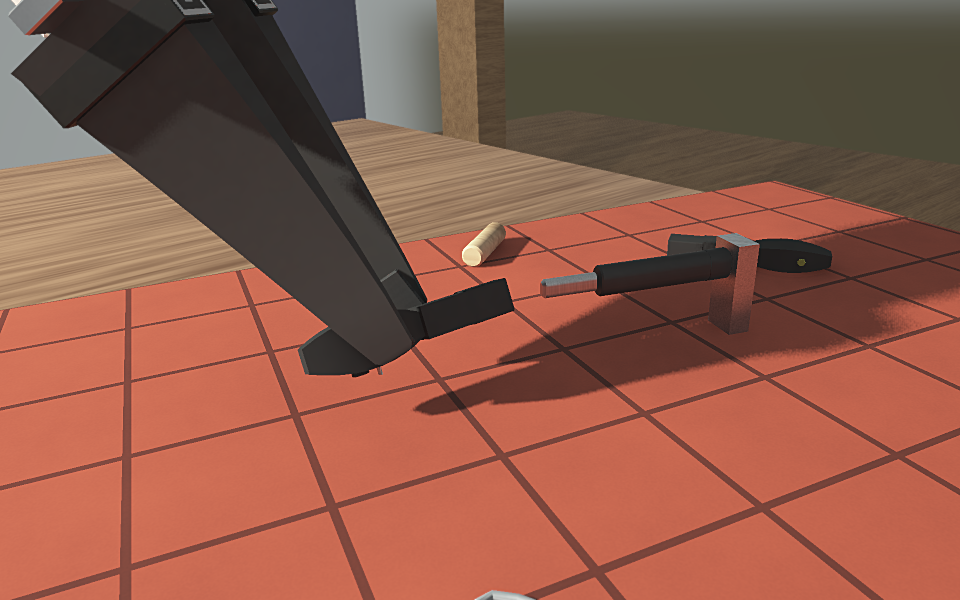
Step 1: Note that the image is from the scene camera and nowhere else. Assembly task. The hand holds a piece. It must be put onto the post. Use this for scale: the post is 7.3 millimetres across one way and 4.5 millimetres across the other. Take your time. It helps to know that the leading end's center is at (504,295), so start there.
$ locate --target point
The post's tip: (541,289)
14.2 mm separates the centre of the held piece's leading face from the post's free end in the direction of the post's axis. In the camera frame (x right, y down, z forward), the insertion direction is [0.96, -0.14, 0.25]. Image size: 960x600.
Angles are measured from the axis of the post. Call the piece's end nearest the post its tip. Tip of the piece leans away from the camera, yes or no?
Yes
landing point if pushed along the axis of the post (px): (541,289)
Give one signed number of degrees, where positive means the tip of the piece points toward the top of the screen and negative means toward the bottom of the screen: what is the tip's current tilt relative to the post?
9
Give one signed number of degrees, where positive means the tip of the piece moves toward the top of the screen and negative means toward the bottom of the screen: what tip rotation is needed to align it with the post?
-9
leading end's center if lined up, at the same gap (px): (504,294)
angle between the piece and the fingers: 66°
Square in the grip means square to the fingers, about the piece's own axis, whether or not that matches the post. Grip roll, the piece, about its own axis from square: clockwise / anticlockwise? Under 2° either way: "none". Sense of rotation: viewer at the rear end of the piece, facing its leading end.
anticlockwise
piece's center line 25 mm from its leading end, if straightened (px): (436,305)
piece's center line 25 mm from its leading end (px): (444,315)
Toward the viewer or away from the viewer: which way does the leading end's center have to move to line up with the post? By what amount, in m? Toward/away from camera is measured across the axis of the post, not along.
0.0002 m toward
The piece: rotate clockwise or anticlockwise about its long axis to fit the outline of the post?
clockwise
